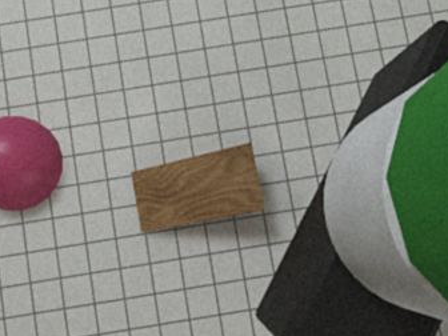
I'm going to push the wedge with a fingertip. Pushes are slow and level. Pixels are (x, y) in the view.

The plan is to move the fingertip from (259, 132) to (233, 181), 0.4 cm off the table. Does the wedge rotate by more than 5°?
Yes.

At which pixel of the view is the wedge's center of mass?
(210, 187)

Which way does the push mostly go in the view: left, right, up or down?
down
